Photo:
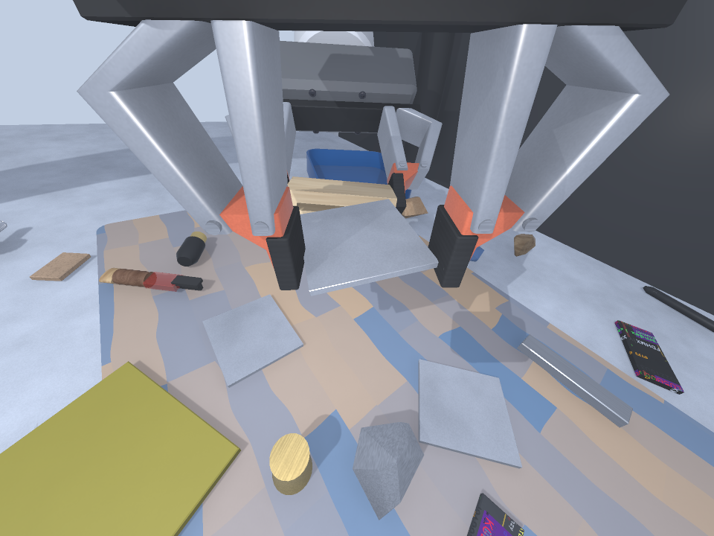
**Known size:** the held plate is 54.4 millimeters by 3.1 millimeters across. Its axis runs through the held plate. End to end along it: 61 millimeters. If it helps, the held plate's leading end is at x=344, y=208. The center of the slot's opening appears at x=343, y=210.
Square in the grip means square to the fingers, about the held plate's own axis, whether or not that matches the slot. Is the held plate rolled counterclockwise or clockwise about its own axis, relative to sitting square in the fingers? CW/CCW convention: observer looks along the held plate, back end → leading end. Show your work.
Across its leading end, its midline runs from x=297, y=217 to x=388, y=201
Square in the fingers, that would run from x=296, y=214 to x=388, y=203
So it's rolled about 3° counterclockwise
So: Counterclockwise
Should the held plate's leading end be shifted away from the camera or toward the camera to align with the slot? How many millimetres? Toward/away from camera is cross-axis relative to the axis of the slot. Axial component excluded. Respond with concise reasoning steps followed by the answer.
Leading end at x=344, y=208, slot at x=343, y=210
Gap along the axis ≈ 6.3 mm
Pushed straight in, it lands at x=344, y=205
Its miss has a component of 4.9 px toward the camera
Scale that way ≈ 1.59 px/mm
Offset = 4.9 / 1.59 = 3.1 mm
So: 3.1 mm away
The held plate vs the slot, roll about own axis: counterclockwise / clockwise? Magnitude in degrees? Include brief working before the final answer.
Across its leading end, its midline runs from x=297, y=217 to x=388, y=201
Matched to the slot, that would run from x=296, y=210 to x=387, y=208
So it's rolled about 9° counterclockwise
So: 9° counterclockwise
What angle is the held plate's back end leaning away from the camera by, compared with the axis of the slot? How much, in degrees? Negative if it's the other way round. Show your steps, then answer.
Leading end at x=344, y=208
50 mm back along its center line: x=369, y=262
If it were straight, that would be at x=343, y=253
The difference has a component of 10.1 px away from the camera
At about 2.0 px/mm, that's 10.1 / 2.0 = 5.0 mm
Its back end leans asin(5.0 / 50) = 6° that way, so its leading end points toward the camera
So: +6
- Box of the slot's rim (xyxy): [296, 202, 389, 217]
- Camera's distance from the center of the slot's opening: 15.4 cm
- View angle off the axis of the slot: 21°
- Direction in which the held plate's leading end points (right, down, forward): [-0.26, -0.64, 0.73]
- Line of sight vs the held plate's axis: 30°
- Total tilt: 14°
